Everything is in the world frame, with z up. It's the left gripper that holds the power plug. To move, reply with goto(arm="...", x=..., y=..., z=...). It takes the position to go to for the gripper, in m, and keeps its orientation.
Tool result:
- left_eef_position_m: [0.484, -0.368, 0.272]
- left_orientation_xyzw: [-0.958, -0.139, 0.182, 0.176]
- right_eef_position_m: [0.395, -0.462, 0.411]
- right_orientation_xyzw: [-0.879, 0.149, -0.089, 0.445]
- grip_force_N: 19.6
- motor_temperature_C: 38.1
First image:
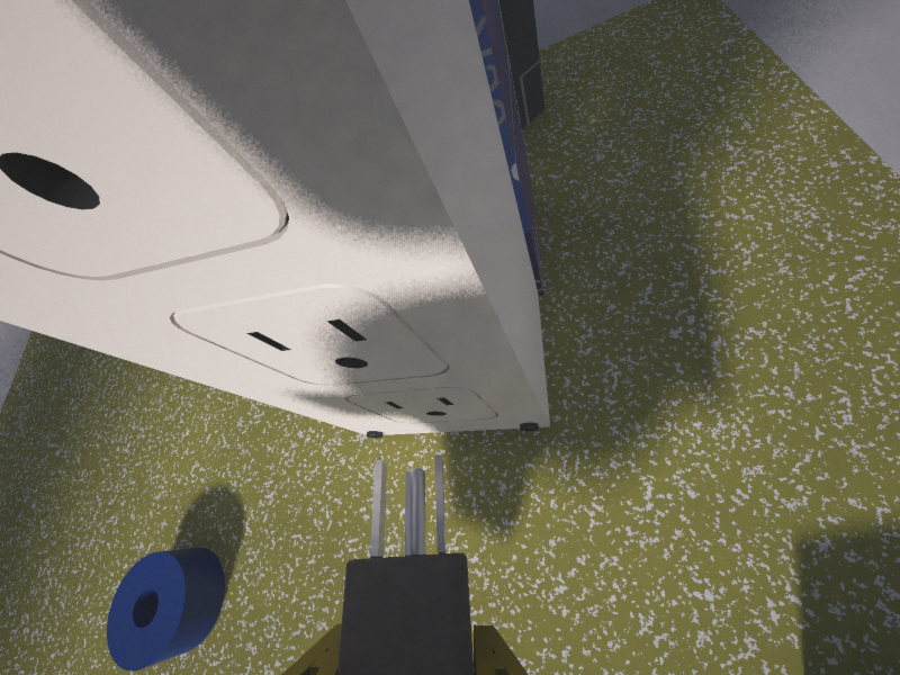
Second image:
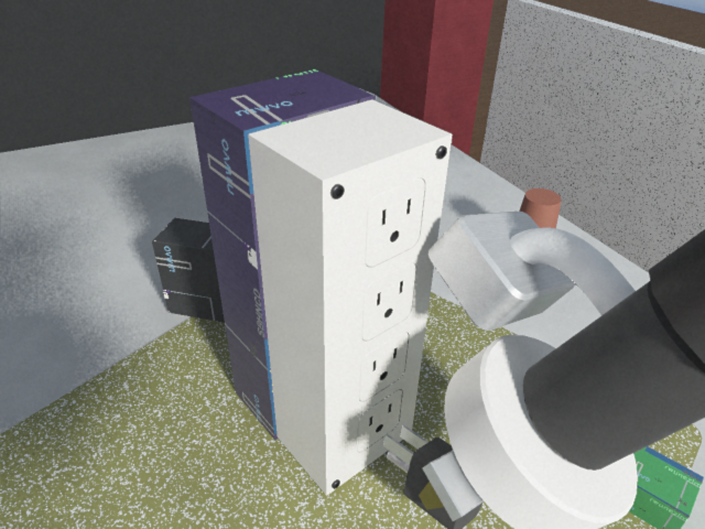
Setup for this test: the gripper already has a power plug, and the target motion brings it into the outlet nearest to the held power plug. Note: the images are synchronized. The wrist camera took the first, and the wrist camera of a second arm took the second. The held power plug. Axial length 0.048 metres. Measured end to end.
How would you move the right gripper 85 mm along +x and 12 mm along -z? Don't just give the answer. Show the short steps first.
Now at [0.395, -0.462, 0.411]
Move by [0.085, 0.000, -0.012]
x: 0.395 + 0.085 = 0.480
y: -0.462 + 0.000 = -0.462
z: 0.411 - 0.012 = 0.399
=> goto(arm="right", x=0.480, y=-0.462, z=0.399)
